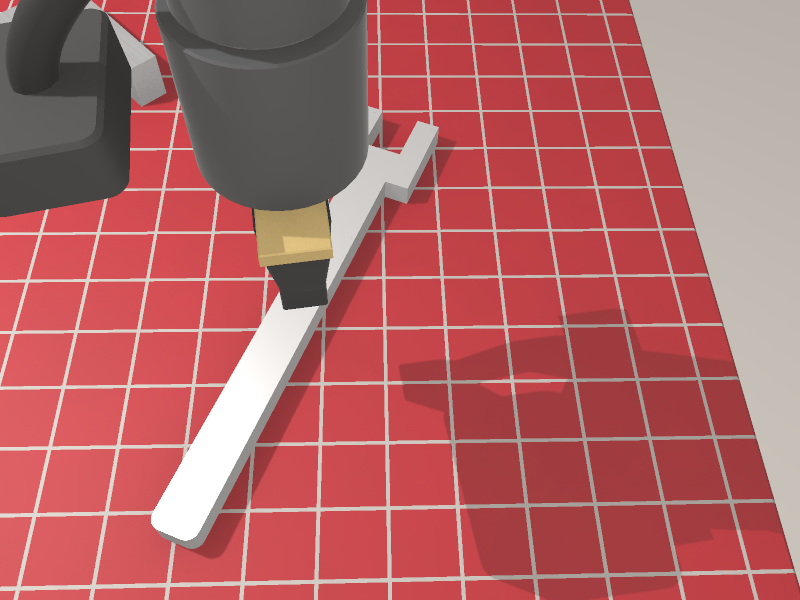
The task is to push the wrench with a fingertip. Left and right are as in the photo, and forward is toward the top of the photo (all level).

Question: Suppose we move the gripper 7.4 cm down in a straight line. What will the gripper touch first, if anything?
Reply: The wrench
